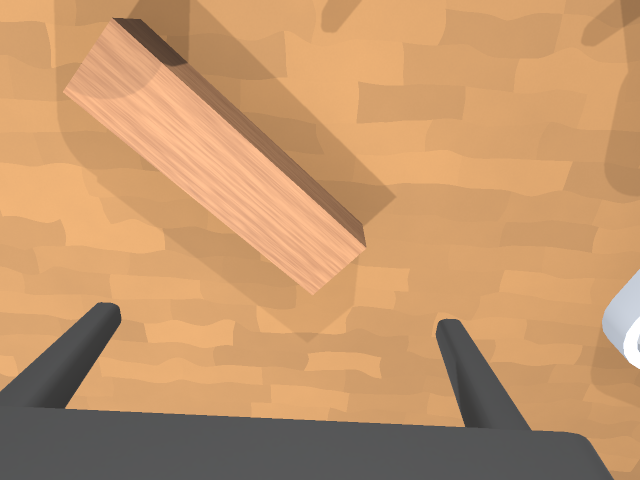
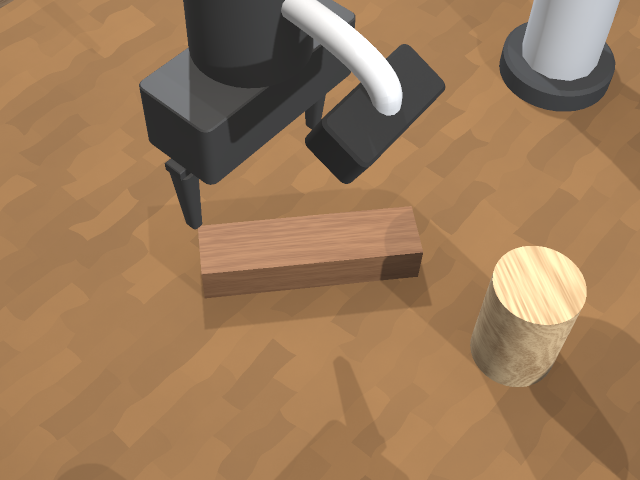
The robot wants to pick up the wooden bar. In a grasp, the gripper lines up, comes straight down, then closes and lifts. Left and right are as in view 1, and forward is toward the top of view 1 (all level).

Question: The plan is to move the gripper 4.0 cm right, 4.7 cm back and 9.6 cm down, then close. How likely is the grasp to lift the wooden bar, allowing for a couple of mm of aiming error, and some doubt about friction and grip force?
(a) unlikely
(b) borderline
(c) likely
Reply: a
